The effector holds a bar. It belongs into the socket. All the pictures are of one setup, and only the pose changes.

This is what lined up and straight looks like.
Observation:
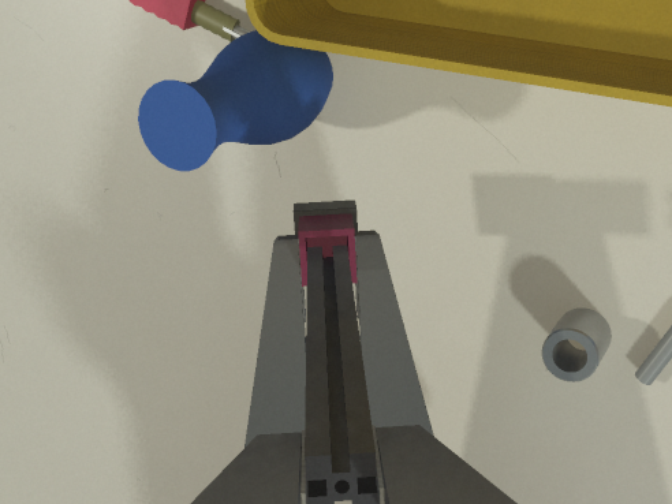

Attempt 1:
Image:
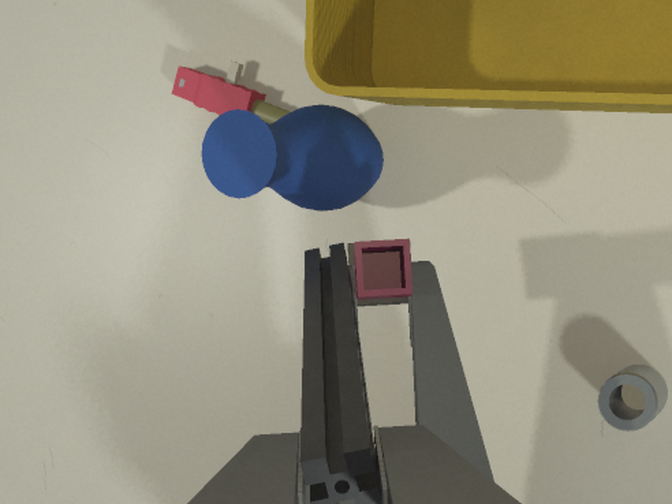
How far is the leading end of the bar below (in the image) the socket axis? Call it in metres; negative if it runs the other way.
0.0001

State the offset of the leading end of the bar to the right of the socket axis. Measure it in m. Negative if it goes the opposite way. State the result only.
-0.0144

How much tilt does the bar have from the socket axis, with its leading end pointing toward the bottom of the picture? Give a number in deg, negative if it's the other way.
-17

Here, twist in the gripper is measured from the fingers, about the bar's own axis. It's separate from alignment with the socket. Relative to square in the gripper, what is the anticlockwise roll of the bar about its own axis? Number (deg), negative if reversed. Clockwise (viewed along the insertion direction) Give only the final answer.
9

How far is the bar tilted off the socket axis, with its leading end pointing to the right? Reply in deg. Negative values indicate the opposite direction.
-1
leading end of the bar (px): (328, 265)

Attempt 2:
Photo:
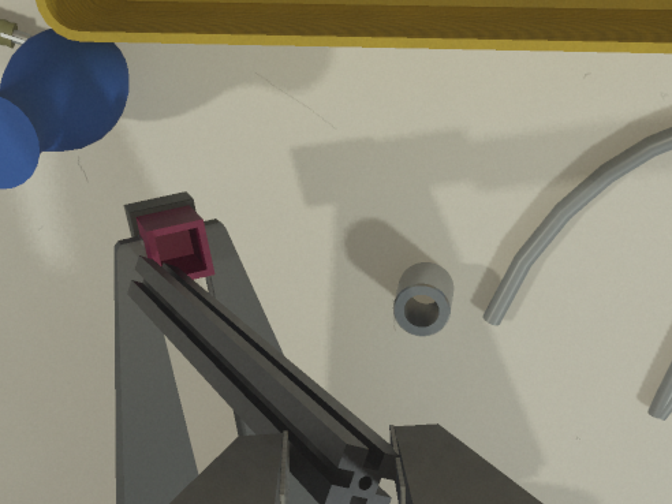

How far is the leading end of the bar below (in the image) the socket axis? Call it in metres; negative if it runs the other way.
0.0048

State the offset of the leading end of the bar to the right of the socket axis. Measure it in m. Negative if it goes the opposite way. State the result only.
-0.0084

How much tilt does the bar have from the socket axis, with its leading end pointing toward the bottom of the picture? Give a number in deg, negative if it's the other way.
0

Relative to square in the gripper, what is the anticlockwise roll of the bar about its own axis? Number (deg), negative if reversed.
-24

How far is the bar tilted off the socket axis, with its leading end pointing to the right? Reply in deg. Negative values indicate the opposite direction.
-5
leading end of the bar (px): (152, 280)

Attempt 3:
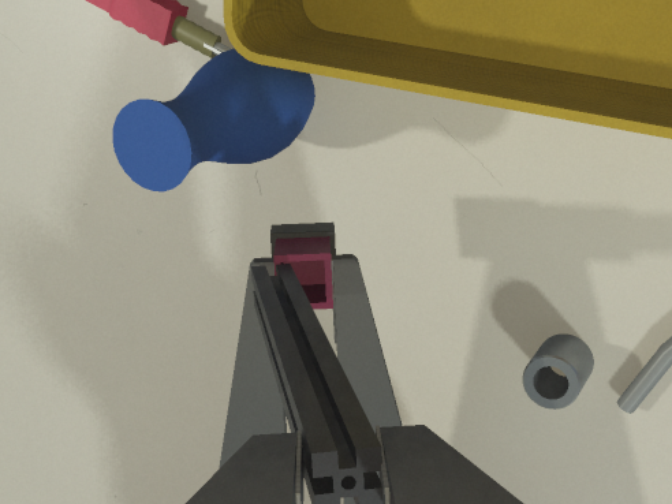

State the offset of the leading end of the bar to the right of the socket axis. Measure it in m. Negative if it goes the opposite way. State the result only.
-0.0080

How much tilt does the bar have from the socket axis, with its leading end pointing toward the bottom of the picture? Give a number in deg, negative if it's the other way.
2

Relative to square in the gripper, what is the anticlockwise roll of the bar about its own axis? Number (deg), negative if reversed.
0

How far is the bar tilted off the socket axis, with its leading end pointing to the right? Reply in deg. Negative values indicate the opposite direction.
-6
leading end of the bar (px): (272, 284)

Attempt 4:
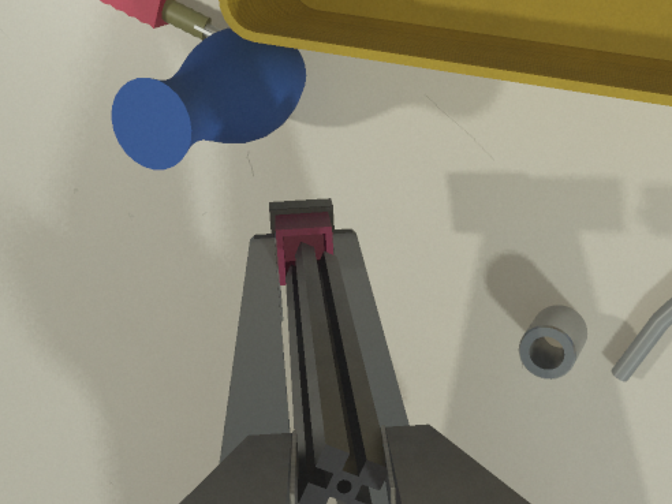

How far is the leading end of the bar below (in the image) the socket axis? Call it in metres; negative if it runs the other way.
0.0012

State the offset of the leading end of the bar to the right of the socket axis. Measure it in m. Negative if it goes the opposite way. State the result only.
0.0012

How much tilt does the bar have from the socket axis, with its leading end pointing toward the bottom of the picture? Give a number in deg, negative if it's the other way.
0

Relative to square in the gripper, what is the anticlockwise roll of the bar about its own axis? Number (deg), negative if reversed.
-27

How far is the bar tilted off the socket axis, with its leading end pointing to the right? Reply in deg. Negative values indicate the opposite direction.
0
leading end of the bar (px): (311, 267)

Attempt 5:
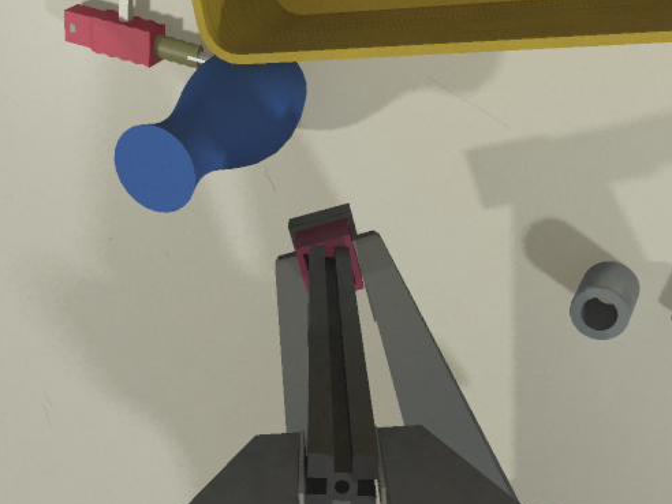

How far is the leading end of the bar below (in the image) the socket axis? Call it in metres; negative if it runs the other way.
-0.0013

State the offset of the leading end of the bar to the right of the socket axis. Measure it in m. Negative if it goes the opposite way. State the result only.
-0.0003

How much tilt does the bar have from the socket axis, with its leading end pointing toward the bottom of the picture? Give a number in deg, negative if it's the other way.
1

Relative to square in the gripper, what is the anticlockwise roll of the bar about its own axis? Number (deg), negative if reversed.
-6

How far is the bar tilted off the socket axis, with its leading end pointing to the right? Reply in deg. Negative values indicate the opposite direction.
0
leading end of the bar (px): (328, 265)

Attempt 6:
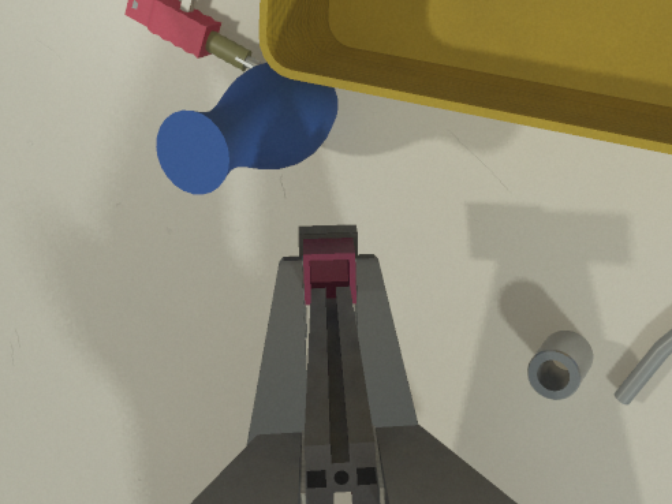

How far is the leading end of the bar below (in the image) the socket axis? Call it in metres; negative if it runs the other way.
0.0003

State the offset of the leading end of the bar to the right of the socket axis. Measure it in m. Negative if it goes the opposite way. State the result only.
0.0000

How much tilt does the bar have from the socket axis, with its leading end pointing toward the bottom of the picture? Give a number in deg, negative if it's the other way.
5

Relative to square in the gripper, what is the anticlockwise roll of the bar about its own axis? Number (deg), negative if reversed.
0

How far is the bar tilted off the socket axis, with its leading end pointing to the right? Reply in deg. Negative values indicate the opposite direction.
0
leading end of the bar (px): (331, 306)
